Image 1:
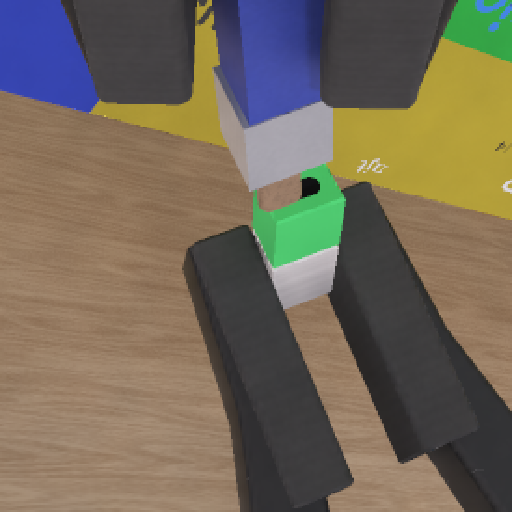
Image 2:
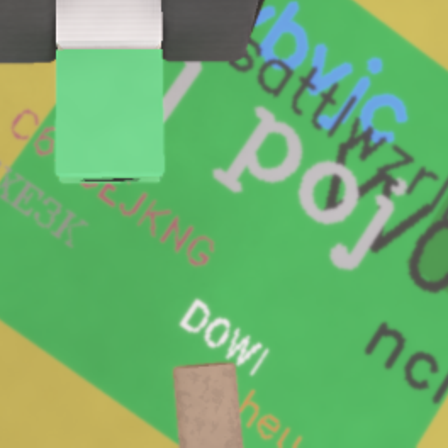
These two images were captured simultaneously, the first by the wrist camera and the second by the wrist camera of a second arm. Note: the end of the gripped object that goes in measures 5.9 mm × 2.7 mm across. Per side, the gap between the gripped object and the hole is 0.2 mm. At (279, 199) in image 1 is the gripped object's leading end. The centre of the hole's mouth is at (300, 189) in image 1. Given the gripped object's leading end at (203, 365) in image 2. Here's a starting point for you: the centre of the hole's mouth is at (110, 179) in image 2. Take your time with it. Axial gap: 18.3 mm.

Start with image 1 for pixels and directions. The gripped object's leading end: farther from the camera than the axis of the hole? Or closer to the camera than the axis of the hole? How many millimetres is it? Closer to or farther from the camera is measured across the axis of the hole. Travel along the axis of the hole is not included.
Closer, 13.3 mm
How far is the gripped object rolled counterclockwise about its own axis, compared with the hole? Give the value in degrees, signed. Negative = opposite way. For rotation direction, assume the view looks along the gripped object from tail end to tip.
-1
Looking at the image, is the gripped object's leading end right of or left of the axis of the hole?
Left
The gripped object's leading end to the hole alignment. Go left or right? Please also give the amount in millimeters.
Right, 2.7 mm
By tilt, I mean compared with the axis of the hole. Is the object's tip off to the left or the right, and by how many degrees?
The right, 4°
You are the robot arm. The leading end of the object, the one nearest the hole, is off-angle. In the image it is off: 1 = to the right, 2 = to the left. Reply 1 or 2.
1
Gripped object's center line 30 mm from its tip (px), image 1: (270, 55)
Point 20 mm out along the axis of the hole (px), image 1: (307, 109)
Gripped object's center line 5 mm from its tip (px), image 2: (208, 420)
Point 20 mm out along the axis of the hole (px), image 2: (111, 375)
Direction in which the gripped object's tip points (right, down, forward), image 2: [-0.08, -0.98, 0.19]
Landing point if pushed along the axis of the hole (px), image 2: (199, 169)
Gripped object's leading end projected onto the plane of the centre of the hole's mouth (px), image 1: (274, 267)
